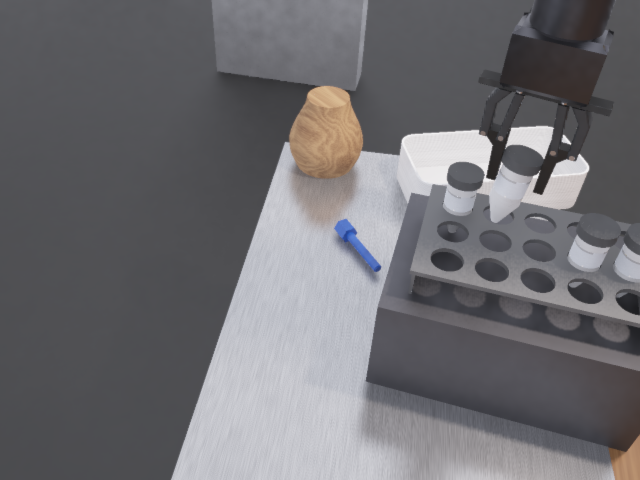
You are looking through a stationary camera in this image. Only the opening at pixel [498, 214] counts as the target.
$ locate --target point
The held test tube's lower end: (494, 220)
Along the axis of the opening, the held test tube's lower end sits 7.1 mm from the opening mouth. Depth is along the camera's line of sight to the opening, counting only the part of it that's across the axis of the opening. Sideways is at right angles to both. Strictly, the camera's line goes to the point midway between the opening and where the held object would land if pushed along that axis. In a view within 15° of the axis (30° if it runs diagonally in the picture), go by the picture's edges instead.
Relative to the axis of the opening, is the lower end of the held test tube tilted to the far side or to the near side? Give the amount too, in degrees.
4° to the near side
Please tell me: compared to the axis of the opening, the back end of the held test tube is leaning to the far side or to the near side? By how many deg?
4° to the far side
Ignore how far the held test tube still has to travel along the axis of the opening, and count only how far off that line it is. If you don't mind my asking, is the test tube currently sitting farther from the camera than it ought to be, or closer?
closer
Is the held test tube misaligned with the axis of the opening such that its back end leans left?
no
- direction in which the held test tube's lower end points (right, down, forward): [-0.16, 0.74, 0.66]
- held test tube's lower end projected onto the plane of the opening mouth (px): (492, 226)
